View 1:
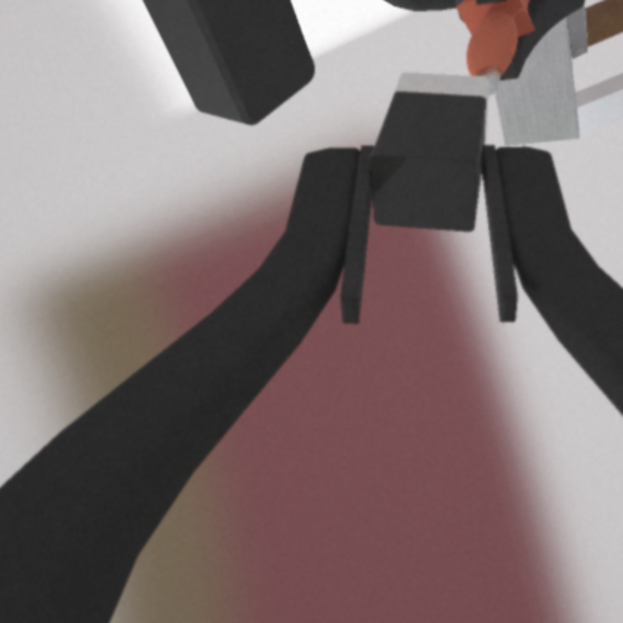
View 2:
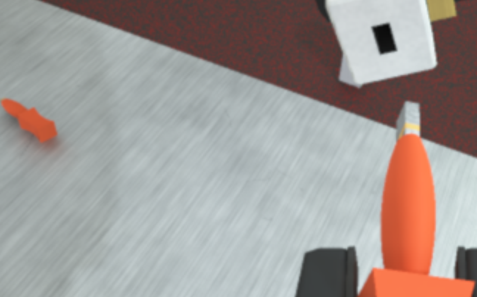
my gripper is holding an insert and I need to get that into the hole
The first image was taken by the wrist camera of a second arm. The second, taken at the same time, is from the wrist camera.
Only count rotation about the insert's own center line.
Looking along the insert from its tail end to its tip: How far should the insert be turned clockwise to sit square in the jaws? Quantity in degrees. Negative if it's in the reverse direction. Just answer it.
-17
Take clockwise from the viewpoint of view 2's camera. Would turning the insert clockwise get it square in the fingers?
no
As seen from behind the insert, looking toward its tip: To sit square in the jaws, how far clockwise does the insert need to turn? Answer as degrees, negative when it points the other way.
-17
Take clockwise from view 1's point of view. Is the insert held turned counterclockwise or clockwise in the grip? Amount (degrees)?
17 degrees counterclockwise
